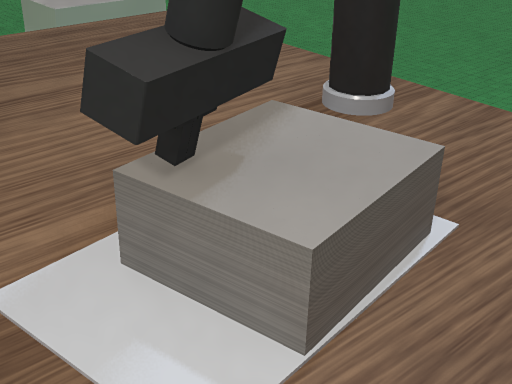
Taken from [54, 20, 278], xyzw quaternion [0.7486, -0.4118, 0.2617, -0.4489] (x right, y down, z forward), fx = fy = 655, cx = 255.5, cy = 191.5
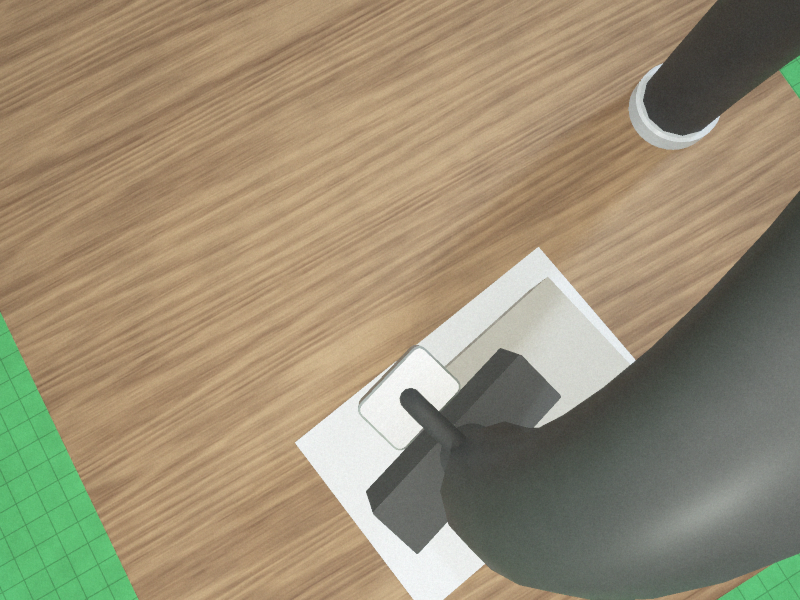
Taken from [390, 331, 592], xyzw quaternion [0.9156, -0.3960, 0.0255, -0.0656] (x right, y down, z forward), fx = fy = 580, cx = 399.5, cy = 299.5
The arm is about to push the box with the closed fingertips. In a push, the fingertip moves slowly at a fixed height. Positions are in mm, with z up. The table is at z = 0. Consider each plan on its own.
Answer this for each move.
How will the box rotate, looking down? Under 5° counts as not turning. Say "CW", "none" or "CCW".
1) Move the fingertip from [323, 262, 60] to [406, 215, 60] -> CCW
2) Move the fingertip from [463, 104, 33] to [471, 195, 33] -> CCW
